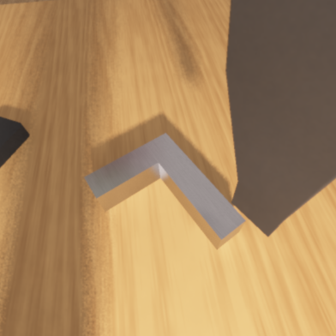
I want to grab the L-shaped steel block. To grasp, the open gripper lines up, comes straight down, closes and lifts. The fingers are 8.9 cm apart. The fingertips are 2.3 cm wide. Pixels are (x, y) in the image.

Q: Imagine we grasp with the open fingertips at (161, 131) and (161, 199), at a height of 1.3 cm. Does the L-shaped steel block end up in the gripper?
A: Yes
